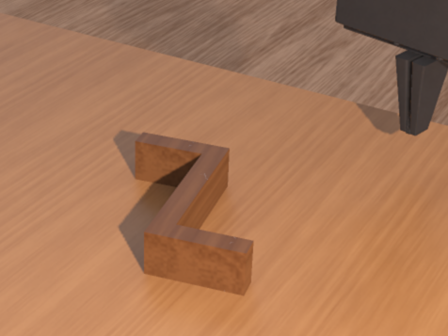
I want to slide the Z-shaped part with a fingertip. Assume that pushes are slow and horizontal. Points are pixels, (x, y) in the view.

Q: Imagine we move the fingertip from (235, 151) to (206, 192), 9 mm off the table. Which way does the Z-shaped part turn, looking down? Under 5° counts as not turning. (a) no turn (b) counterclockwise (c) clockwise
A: a
